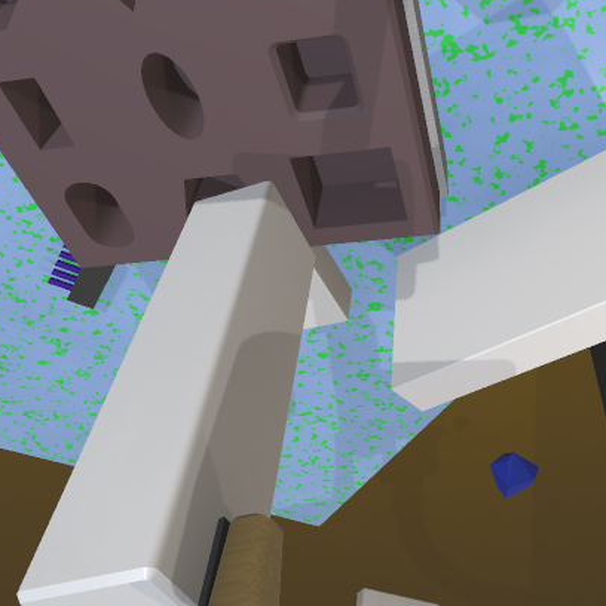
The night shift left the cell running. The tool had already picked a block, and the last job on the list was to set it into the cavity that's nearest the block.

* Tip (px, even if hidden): (257, 229)
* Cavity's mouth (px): (317, 80)
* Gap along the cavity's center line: 63.8 mm
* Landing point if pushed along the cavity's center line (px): (303, 74)
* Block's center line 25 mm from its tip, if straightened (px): (227, 327)
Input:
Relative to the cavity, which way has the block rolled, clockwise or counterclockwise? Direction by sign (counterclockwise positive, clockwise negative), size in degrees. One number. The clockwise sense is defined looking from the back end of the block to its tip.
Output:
10
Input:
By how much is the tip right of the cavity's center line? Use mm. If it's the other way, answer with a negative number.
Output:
-4.7
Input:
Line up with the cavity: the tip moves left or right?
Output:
Right
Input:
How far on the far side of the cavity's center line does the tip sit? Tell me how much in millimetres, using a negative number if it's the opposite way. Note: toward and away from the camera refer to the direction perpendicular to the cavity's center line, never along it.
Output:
-0.7
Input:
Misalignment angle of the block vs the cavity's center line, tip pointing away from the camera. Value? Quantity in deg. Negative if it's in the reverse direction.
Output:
6
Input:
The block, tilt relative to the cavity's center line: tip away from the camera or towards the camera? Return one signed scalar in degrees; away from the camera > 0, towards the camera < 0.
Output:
6
